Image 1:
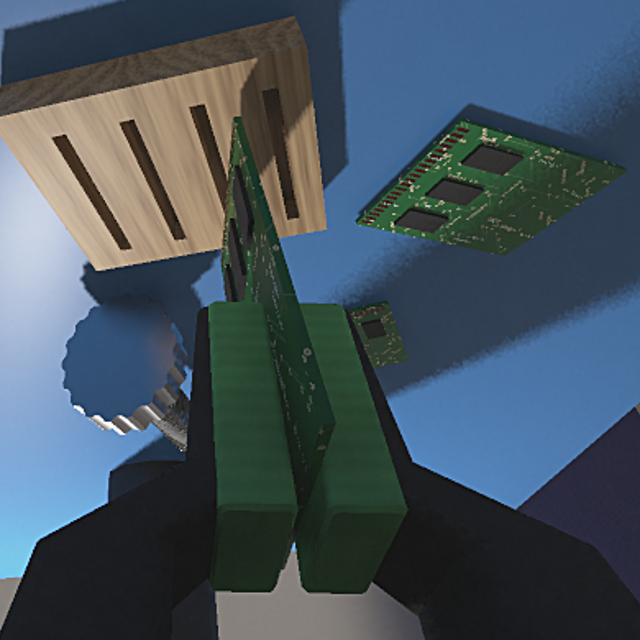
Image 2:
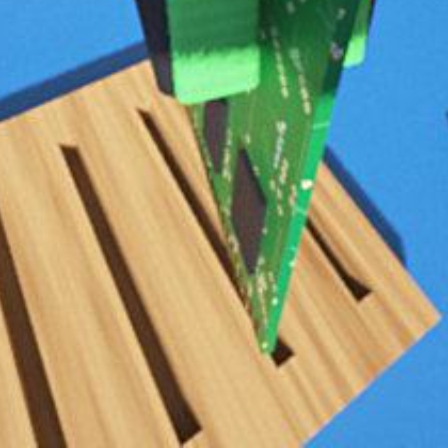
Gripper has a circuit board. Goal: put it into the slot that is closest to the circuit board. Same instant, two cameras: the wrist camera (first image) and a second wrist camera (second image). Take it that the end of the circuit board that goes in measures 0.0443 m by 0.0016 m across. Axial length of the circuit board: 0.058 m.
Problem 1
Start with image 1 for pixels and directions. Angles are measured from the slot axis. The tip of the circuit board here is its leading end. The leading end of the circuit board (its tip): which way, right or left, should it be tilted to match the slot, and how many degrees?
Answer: Right, 3.0°

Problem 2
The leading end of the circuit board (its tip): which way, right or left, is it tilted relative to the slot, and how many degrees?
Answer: Left, 3.0°

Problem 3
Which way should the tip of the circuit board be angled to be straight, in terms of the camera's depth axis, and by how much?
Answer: Toward the camera, 8.7°

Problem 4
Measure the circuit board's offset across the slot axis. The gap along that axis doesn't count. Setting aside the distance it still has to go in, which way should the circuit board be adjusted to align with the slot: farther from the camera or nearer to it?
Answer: Nearer

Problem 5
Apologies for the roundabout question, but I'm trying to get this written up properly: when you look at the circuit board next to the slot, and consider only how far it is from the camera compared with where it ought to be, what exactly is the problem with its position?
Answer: It's too far from the camera

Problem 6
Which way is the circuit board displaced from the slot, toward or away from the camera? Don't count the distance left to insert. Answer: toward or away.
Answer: away

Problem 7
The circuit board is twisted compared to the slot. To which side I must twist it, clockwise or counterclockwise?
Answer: Counterclockwise

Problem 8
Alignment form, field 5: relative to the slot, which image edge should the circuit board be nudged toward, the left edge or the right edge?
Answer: Left edge

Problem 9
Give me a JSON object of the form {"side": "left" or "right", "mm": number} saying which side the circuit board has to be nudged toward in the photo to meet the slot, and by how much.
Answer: {"side": "left", "mm": 1.7}

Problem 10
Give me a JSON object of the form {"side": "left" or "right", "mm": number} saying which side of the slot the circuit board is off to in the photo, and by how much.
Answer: {"side": "right", "mm": 1.7}
